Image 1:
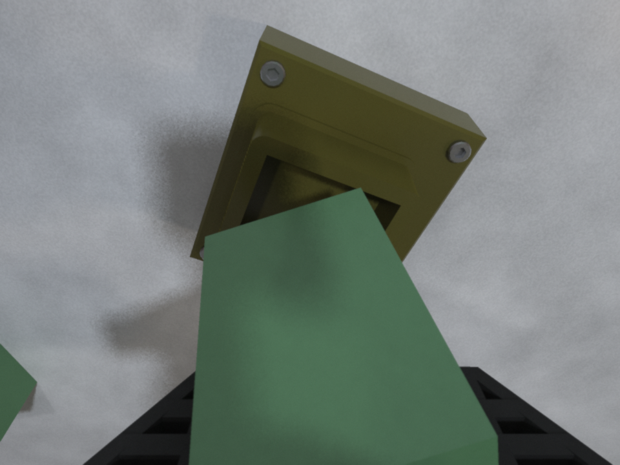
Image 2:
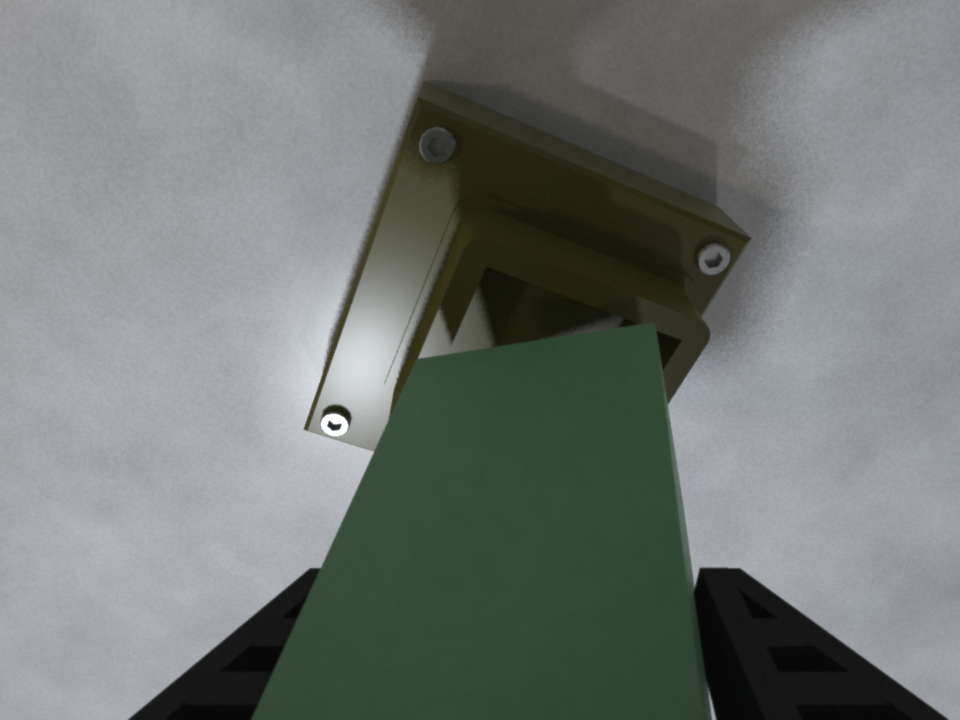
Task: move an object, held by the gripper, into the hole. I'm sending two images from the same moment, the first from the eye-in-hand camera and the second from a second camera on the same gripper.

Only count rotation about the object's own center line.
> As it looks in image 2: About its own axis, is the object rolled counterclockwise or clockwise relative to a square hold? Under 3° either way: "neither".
counterclockwise
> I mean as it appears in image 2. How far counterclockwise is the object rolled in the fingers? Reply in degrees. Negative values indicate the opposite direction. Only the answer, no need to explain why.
15
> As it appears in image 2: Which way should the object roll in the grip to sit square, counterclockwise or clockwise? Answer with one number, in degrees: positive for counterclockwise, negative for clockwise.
-15
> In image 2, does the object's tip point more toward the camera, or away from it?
away
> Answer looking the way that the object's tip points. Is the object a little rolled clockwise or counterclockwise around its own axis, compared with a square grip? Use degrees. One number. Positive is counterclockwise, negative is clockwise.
15
